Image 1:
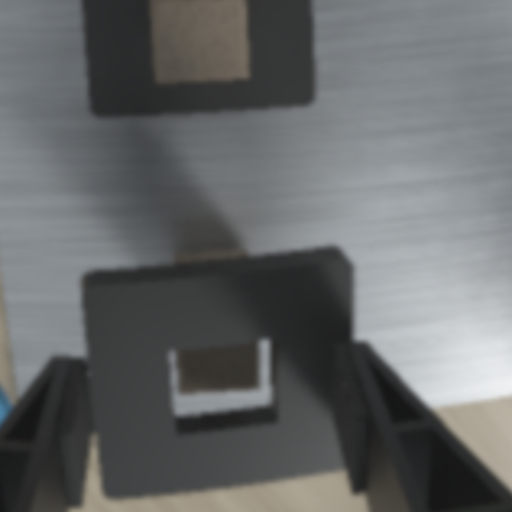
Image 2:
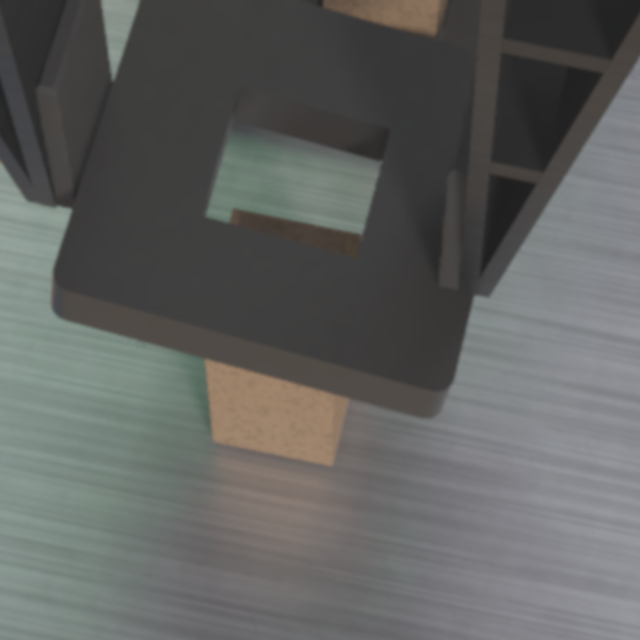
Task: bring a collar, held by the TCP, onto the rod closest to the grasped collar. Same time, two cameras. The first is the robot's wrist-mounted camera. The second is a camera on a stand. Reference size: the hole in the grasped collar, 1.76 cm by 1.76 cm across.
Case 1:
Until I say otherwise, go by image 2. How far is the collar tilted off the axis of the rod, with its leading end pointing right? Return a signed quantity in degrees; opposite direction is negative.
-8

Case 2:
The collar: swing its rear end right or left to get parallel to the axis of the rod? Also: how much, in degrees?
left, 8 degrees

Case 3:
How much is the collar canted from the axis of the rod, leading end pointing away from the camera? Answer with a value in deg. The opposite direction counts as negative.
-1

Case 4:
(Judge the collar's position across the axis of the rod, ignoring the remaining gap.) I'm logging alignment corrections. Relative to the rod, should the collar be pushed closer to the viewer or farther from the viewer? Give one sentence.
It should be pushed closer to the viewer.

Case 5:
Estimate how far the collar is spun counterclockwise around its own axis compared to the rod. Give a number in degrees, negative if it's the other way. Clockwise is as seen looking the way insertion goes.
0
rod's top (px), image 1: [218, 363]
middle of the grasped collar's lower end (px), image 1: [219, 370]
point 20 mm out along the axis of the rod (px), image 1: [222, 425]
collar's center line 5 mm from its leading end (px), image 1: [223, 383]
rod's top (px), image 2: [282, 272]
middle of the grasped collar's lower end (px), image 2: [290, 204]
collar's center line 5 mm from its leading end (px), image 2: [295, 180]
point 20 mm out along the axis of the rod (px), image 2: [279, 179]
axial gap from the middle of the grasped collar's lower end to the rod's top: 8.4 mm
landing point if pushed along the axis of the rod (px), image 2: [291, 242]
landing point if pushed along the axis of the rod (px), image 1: [217, 345]

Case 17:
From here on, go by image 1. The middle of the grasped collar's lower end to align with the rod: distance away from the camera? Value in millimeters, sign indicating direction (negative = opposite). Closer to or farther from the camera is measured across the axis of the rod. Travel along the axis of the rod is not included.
+4.1

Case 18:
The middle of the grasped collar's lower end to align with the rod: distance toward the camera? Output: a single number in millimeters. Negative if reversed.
-4.1
